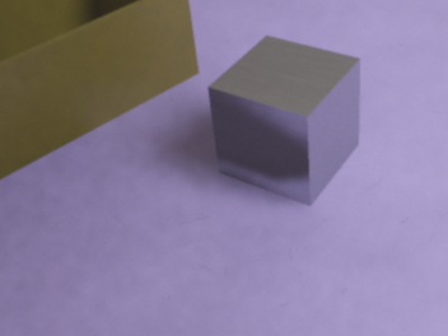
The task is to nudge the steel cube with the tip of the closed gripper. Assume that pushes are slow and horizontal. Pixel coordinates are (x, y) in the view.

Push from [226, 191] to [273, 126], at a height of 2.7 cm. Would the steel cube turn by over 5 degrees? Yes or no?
No
